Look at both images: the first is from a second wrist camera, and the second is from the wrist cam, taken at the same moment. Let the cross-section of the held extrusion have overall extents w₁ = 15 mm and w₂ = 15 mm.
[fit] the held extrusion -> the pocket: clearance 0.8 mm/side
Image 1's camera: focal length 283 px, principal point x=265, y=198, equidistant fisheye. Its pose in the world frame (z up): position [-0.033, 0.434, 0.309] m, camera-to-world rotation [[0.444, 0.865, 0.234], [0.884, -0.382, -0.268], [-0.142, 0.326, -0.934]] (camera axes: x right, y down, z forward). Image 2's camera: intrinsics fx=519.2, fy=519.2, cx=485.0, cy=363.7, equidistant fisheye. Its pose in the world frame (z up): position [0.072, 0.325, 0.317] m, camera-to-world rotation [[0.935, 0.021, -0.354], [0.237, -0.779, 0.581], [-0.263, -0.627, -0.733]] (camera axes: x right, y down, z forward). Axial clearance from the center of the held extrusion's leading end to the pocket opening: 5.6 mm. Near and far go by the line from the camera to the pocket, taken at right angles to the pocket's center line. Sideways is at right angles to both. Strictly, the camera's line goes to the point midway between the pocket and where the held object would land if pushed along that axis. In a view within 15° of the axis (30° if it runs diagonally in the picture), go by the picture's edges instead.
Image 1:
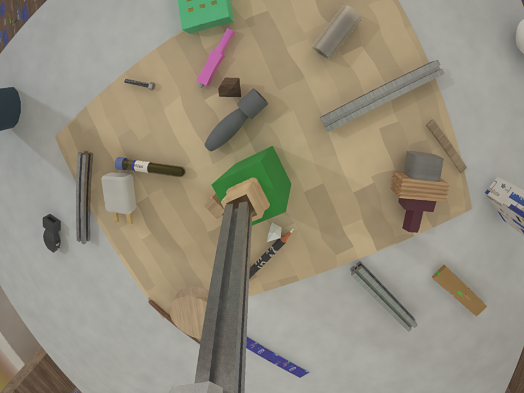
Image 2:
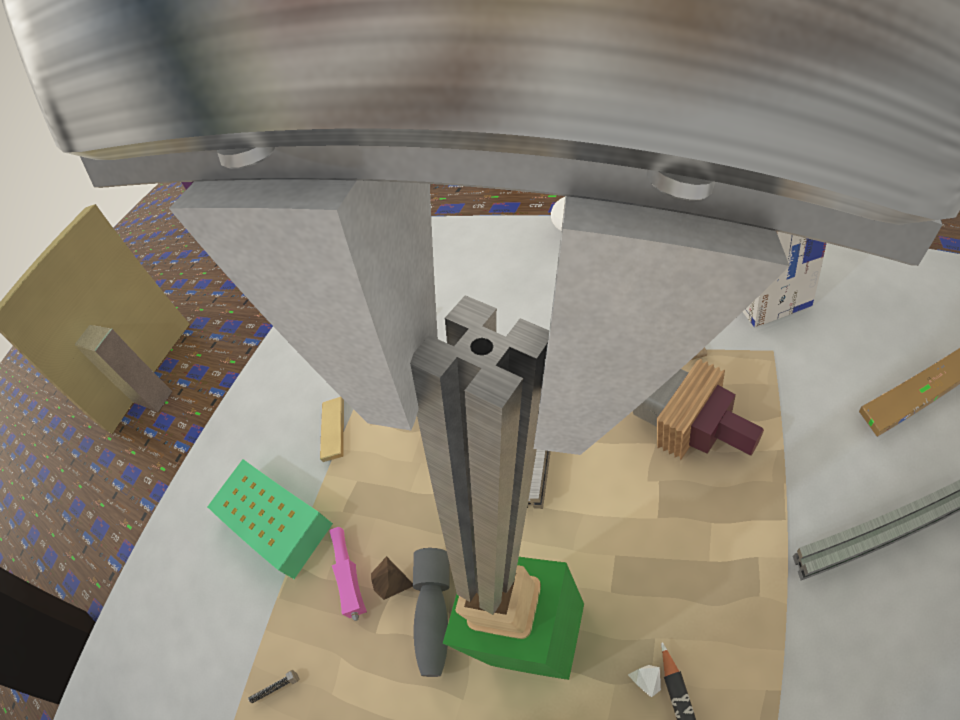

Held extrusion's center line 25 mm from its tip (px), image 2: x=485, y=569
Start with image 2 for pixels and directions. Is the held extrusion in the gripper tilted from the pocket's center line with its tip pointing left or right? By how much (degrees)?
15 deg left
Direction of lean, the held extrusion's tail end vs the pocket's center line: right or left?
Right
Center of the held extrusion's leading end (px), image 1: x=238, y=212
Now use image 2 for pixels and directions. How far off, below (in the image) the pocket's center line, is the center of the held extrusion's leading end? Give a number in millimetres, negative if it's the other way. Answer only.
0.7
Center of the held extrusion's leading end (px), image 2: x=485, y=588
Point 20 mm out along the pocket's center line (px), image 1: x=234, y=220
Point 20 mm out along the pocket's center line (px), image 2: x=475, y=575
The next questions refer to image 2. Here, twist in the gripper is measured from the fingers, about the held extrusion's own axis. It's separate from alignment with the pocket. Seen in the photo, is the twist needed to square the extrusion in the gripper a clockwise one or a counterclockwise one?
It's a counterclockwise twist.
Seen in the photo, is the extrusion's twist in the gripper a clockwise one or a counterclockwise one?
It's a clockwise twist.
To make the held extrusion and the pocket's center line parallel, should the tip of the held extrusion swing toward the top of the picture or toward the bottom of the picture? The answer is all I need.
Down
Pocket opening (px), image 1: x=241, y=209
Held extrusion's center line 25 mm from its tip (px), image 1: x=235, y=236
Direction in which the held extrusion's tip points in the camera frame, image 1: [-0.01, -0.53, 0.85]
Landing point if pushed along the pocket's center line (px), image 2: x=489, y=591
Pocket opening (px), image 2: x=490, y=590
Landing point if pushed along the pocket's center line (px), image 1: x=240, y=209
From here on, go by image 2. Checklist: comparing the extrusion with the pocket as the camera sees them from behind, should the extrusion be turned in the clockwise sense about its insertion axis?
No
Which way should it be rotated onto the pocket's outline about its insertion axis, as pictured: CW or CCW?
CCW
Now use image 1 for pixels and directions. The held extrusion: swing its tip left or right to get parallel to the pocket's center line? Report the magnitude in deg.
14 deg right
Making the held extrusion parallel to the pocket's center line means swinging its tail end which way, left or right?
Left
